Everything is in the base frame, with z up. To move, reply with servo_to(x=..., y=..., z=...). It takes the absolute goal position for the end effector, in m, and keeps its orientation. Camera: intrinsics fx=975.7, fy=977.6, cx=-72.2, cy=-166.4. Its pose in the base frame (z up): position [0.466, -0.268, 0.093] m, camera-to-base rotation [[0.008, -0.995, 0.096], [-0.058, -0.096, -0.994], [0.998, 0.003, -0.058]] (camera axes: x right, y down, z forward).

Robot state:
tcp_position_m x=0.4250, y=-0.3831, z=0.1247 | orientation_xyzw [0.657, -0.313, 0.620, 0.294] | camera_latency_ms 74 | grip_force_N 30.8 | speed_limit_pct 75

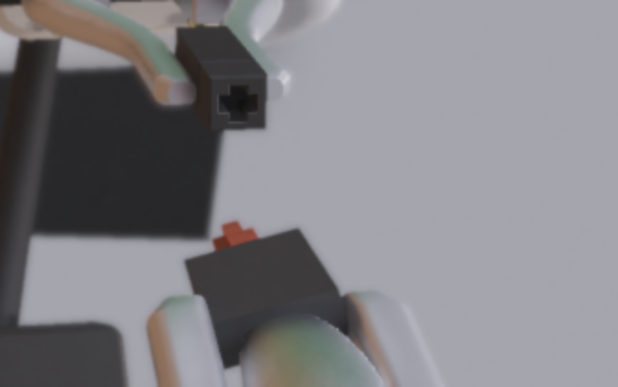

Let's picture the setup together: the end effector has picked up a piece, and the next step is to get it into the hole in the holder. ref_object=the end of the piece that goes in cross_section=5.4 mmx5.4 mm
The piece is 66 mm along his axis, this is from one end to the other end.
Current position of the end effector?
x=0.4250, y=-0.3831, z=0.1247
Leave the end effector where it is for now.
servo_to(x=0.4250, y=-0.3831, z=0.1247)
